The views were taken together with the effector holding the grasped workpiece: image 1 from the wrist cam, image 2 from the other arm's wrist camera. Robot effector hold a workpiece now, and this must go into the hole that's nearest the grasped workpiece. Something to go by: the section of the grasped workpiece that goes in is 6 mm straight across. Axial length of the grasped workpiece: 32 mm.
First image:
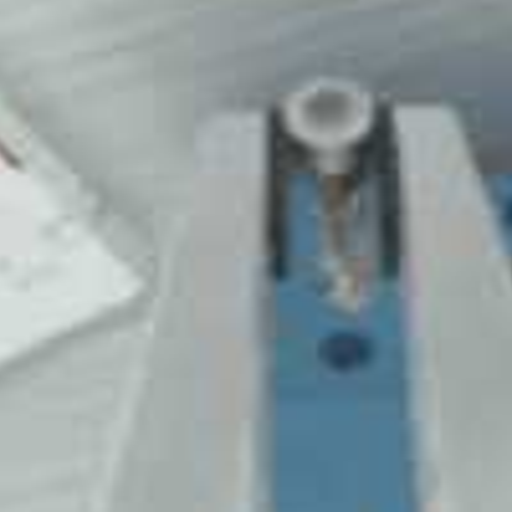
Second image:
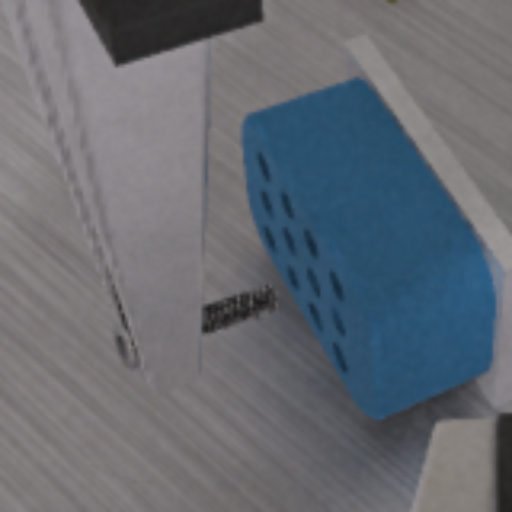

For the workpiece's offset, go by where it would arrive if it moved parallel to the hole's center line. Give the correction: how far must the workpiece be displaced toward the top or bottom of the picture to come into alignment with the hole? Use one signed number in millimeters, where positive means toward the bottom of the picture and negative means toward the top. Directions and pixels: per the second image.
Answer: +2.5 mm

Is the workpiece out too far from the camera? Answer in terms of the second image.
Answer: No

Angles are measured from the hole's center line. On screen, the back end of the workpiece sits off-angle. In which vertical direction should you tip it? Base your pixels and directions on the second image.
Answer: Down

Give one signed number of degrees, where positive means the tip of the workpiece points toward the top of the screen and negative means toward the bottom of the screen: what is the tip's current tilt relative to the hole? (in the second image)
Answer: -3

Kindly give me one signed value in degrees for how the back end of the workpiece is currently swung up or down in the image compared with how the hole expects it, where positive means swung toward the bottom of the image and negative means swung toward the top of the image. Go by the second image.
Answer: -3°

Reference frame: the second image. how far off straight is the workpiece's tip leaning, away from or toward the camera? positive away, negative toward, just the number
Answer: +10°
